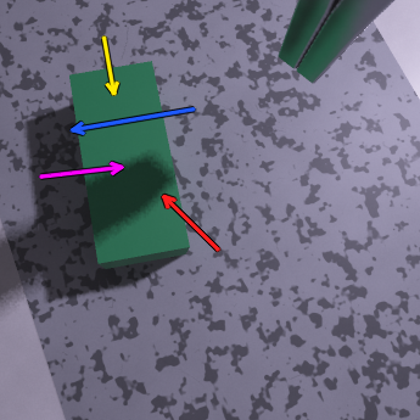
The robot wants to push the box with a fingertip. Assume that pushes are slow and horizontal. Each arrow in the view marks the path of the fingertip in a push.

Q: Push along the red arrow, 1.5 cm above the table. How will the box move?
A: It slides, and turns clockwise by about 20° (seen from above).
